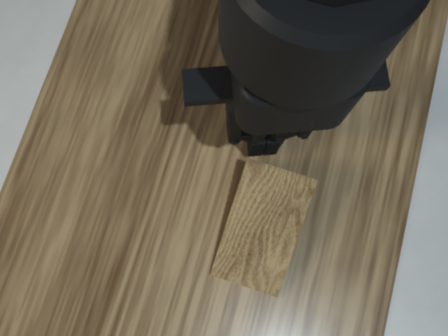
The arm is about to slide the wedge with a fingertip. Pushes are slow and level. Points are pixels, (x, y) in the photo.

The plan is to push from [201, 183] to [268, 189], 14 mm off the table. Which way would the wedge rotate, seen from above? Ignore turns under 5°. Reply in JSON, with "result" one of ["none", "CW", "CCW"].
{"result": "CW"}
